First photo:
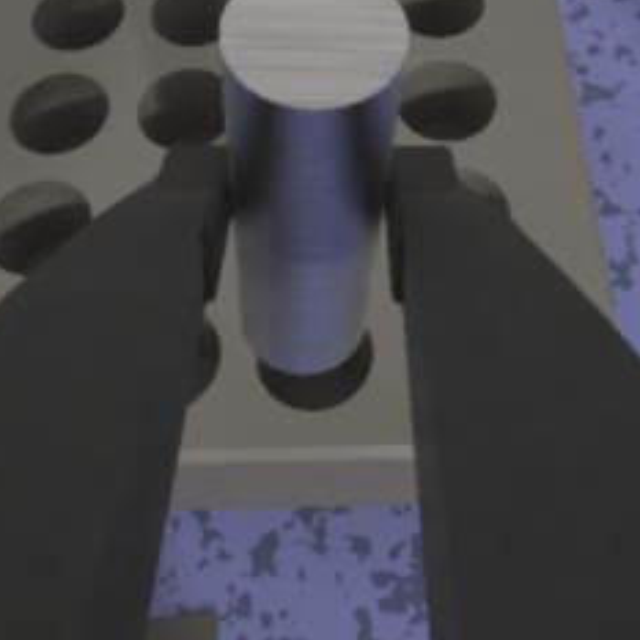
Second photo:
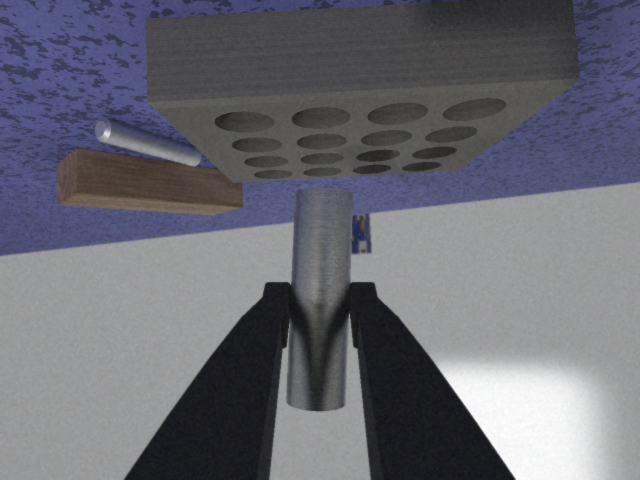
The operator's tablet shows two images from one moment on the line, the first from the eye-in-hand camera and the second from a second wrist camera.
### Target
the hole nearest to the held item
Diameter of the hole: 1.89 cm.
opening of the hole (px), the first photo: (313, 352)
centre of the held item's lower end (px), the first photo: (303, 312)
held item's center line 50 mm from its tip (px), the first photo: (311, 101)
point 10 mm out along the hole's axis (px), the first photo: (309, 325)
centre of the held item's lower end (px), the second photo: (324, 193)
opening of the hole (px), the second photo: (320, 118)
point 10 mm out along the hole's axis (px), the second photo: (322, 149)
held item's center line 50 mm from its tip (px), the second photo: (317, 362)
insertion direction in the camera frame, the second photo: [-0.05, -1.00, 0.07]
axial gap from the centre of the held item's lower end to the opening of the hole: 25.0 mm
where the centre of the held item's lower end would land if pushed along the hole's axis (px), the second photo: (319, 113)
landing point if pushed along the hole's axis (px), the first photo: (315, 381)
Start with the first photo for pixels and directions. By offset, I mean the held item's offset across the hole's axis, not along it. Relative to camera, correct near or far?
Far
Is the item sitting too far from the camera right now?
No
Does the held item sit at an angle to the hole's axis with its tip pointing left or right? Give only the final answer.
left
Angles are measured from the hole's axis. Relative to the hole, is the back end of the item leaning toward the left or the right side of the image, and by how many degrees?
Toward the right side, 5.0 degrees
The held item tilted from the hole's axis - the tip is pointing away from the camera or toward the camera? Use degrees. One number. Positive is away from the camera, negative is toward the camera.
1.3
